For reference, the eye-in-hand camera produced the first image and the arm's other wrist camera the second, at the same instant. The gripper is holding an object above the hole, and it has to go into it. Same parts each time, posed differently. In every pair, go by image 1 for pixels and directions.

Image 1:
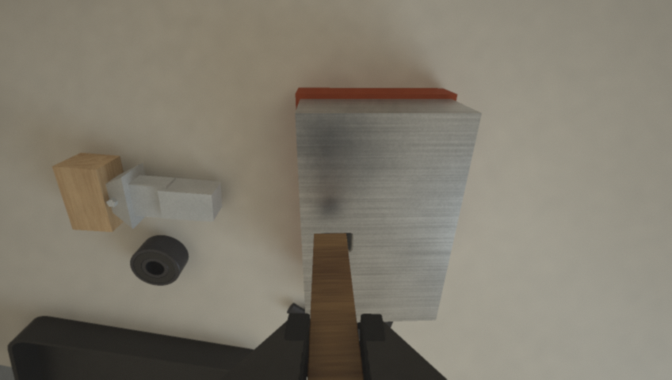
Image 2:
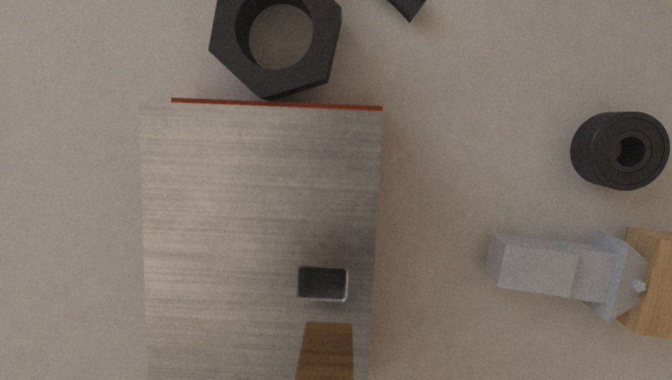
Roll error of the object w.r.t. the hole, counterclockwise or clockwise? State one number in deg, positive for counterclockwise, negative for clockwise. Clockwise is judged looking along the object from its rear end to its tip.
0
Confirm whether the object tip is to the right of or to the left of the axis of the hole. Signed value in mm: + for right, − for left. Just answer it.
-2.3
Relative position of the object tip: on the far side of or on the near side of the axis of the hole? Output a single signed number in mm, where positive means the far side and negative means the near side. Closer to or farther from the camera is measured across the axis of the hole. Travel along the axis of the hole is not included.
-9.6
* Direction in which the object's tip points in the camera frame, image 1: [-0.04, -0.45, 0.89]

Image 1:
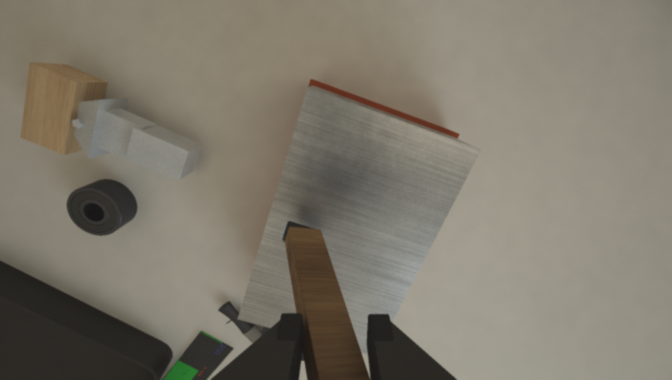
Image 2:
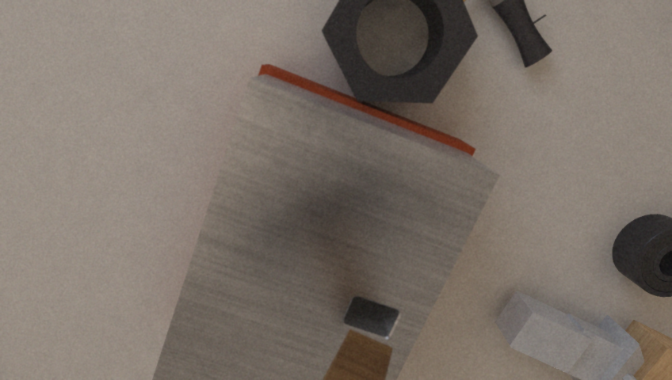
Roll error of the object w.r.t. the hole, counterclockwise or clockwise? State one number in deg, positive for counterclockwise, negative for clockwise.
3
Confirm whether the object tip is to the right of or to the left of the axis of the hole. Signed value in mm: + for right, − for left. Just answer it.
0.7
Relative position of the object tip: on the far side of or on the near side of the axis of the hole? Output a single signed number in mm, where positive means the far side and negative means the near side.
-4.9
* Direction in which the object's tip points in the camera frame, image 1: [-0.25, -0.51, 0.82]

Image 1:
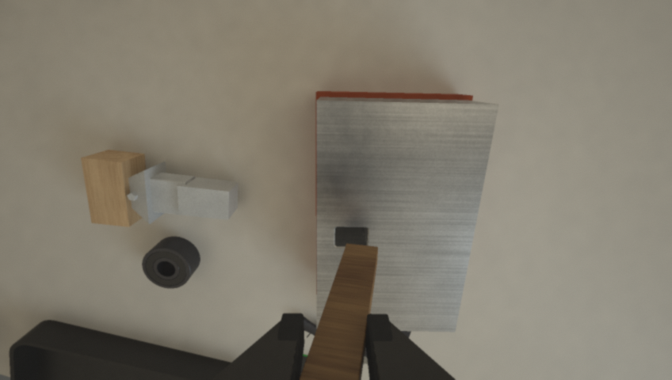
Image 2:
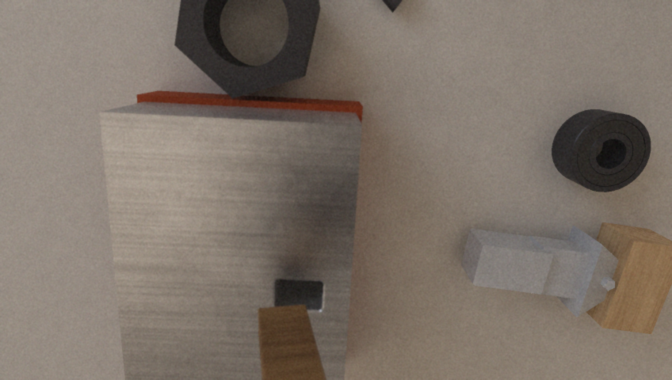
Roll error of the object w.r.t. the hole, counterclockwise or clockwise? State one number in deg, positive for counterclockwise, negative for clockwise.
1
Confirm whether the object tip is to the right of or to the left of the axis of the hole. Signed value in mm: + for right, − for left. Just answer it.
3.4
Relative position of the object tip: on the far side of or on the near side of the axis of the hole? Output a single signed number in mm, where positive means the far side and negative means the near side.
0.7
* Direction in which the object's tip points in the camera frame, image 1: [0.20, -0.32, 0.92]

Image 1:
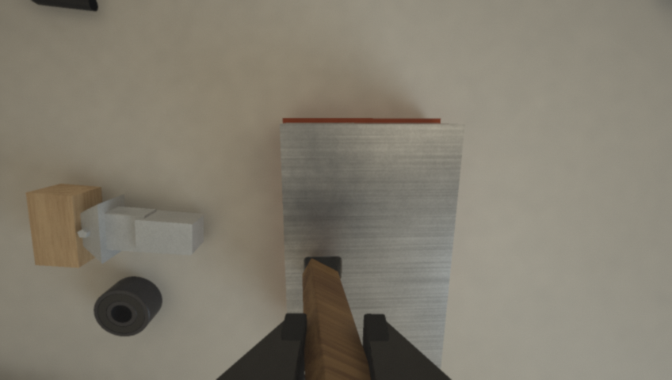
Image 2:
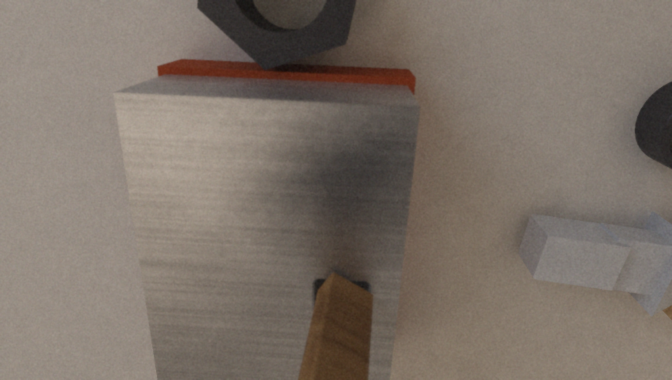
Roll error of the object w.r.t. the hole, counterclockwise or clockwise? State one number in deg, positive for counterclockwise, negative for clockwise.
-30
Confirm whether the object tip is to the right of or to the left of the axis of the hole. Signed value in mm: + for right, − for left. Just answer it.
-1.1
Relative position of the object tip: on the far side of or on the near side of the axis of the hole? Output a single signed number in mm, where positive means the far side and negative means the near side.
1.8
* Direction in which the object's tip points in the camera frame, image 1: [-0.12, -0.12, 0.99]
